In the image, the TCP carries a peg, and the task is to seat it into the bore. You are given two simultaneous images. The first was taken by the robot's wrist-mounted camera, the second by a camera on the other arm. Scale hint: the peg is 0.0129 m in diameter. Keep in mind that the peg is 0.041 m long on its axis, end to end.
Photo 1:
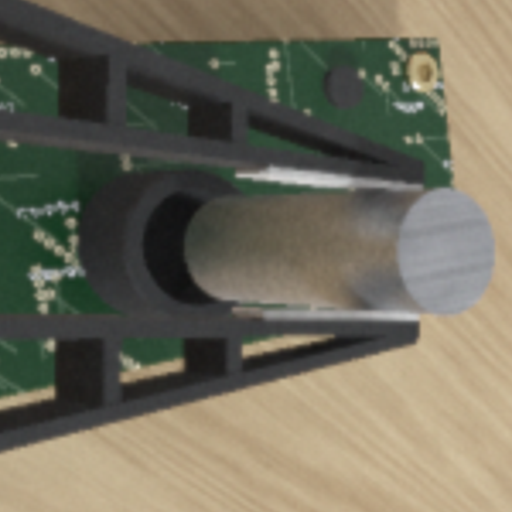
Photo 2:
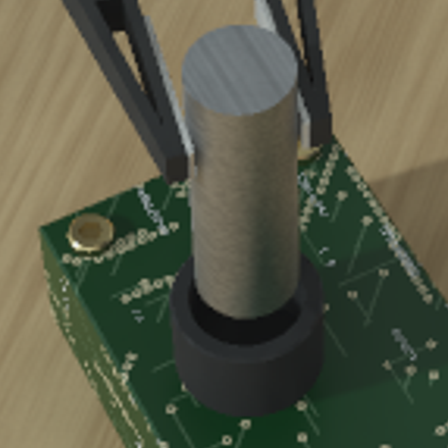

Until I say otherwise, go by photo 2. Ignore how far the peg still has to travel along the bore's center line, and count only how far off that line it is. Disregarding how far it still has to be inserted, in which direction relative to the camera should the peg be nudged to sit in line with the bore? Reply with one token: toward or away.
away
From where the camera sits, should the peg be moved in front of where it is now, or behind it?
behind
